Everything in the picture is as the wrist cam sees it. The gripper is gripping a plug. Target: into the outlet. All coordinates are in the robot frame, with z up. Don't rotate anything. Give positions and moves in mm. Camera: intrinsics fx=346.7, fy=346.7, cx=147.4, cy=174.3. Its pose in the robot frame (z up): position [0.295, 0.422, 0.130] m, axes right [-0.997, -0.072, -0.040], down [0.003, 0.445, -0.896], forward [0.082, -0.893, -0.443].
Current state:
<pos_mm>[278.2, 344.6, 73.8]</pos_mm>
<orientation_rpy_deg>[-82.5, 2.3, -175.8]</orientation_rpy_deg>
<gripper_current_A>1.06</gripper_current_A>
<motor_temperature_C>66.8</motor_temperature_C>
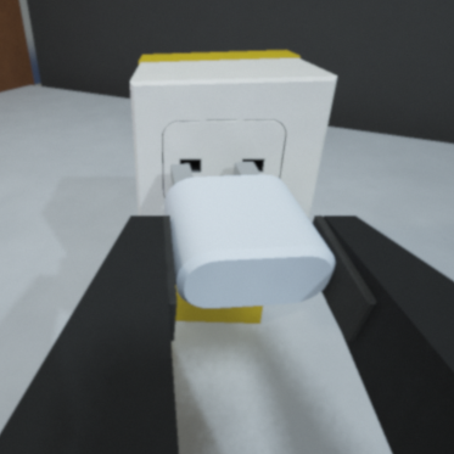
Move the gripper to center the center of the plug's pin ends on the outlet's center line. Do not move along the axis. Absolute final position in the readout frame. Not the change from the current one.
[274.1, 344.6, 72.1]

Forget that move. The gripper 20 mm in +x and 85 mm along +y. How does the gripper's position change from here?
[20.0, 85.0, 0.0]
